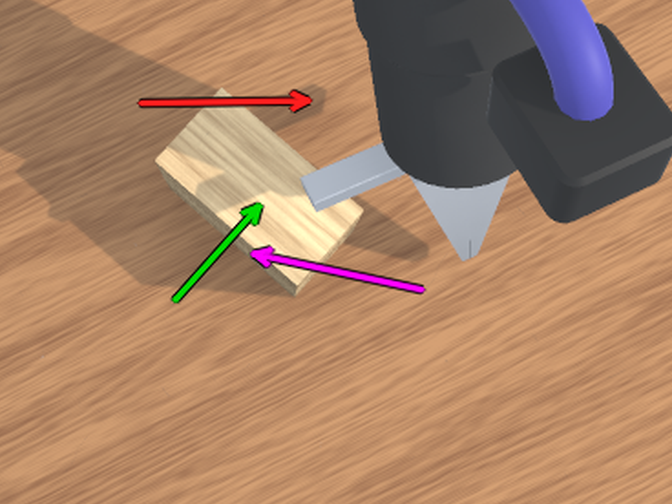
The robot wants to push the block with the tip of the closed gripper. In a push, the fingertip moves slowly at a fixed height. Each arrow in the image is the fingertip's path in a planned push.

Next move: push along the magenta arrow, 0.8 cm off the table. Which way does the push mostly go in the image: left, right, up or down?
left

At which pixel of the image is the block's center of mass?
[260, 198]

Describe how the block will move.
It slides, and turns clockwise by about 25° (seen from above).
